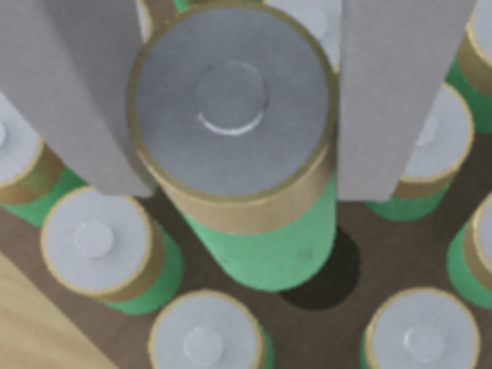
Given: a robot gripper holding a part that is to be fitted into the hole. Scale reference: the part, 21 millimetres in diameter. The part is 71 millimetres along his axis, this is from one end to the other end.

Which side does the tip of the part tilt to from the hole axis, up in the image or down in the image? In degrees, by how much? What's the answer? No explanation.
0.5° down

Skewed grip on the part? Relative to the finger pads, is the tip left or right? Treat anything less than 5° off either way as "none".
none

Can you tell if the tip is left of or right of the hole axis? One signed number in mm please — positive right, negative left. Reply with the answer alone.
-6.6

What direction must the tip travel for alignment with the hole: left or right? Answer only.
Right

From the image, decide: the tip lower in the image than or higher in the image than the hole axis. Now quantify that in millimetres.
2.2 mm lower

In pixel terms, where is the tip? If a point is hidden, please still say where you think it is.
[271, 228]

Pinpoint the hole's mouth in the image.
[315, 264]

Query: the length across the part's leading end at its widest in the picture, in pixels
125

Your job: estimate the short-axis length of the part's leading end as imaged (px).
122

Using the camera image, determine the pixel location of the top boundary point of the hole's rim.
[315, 218]

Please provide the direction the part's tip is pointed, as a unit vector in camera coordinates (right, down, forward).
[0.00, 0.10, 1.00]

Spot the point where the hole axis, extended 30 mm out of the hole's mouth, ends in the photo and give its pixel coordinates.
[313, 244]

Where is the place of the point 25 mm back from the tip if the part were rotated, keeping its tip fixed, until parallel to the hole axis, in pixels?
[262, 198]

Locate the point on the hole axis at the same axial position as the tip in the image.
[311, 215]

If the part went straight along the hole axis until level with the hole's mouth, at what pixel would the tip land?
[286, 274]
